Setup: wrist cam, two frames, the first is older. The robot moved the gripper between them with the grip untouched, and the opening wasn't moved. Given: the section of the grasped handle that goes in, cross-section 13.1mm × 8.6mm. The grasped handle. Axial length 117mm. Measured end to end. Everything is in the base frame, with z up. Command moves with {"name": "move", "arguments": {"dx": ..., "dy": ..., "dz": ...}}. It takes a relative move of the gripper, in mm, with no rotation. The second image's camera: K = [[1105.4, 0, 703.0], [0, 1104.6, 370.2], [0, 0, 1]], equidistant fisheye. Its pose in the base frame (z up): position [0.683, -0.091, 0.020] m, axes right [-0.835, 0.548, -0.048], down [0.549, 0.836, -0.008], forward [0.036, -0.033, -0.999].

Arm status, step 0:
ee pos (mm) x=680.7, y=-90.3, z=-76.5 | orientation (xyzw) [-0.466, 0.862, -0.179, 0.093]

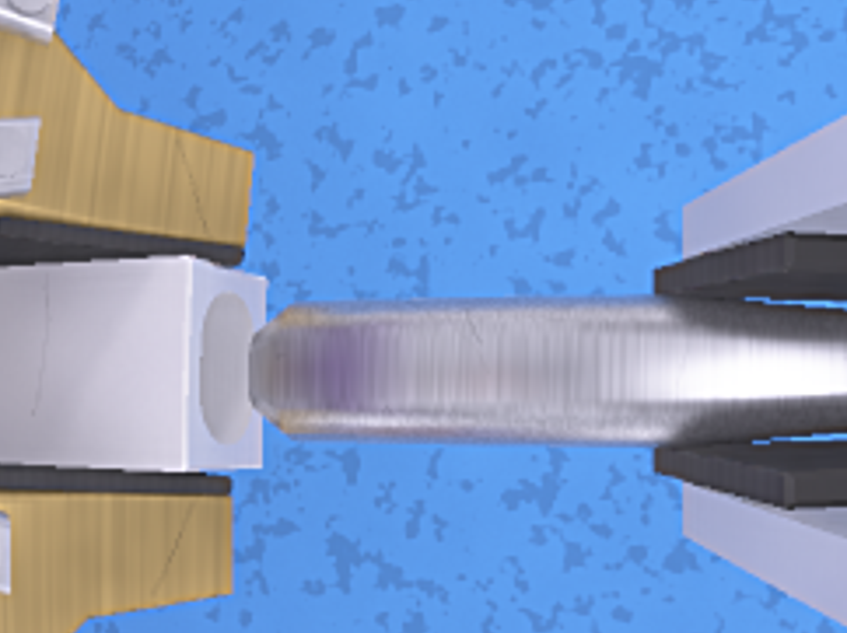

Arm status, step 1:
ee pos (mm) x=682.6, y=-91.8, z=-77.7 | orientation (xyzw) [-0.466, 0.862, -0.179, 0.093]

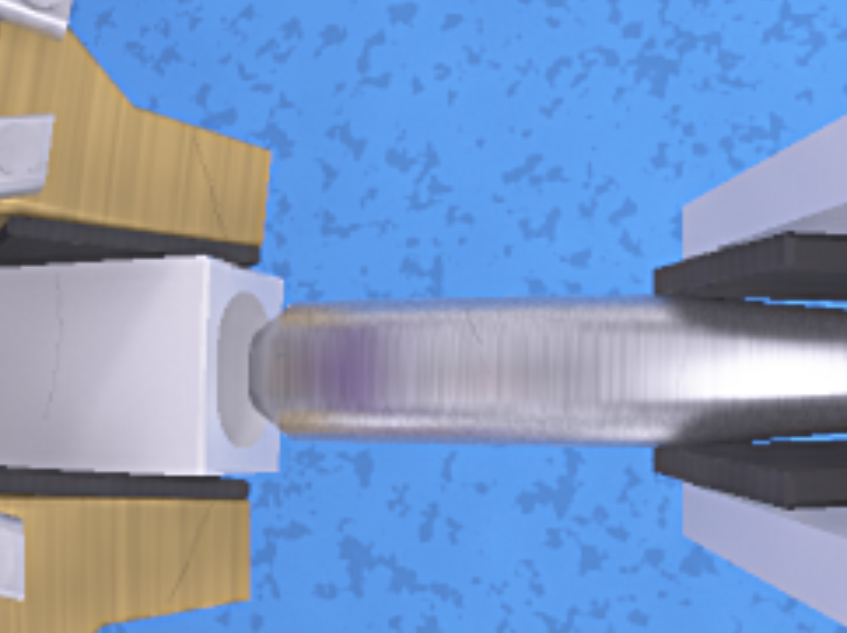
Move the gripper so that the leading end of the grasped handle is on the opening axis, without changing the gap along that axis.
{"name": "move", "arguments": {"dx": -0.1, "dy": -0.1, "dz": -0.4}}

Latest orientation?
[-0.466, 0.862, -0.179, 0.093]
